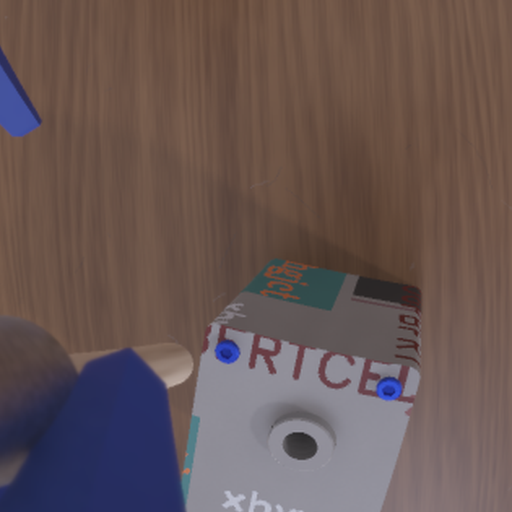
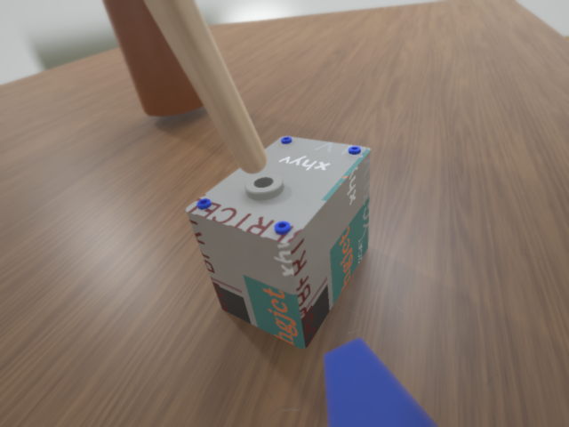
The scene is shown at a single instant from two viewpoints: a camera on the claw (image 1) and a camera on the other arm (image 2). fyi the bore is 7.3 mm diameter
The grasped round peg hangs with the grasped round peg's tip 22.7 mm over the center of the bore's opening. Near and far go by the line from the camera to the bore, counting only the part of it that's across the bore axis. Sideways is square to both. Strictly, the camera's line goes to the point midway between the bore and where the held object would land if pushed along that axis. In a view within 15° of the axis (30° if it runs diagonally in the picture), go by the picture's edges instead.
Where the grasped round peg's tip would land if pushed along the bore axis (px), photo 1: [220, 317]
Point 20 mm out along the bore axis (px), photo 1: [277, 500]
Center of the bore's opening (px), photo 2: [263, 182]

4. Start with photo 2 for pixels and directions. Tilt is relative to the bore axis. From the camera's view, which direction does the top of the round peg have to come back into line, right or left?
Right

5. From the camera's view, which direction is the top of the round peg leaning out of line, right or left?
Left
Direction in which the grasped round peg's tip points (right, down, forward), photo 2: [0.29, 0.57, 0.77]
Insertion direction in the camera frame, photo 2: [0.13, 0.80, 0.58]
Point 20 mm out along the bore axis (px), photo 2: [253, 129]
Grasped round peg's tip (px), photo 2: [257, 168]

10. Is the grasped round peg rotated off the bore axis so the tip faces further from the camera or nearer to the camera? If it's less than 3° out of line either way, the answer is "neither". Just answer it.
Further

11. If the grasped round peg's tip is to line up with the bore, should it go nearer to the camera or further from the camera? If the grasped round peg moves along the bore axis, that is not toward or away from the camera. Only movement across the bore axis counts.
Further

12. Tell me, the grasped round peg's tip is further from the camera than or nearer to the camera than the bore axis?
Nearer
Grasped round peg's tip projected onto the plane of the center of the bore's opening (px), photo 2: [271, 240]
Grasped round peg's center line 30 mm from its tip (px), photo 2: [196, 51]
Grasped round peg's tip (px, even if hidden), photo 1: [177, 362]
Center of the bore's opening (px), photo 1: [299, 446]
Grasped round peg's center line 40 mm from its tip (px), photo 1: [59, 387]
